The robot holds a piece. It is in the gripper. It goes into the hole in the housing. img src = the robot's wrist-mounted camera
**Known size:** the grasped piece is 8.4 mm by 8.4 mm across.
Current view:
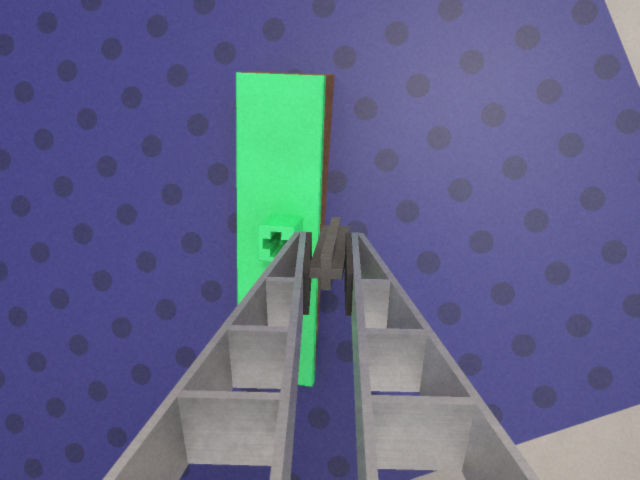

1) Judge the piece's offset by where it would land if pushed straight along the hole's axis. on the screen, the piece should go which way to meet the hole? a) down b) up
a
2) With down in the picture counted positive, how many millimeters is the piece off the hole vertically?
-10.6 mm
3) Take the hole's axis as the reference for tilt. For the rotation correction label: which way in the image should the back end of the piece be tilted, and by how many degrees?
Left, 3°
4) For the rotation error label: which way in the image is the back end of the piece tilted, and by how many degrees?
Right, 3°
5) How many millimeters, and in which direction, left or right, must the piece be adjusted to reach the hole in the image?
23.3 mm, left
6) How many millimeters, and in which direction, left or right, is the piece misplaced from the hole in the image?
23.3 mm, right
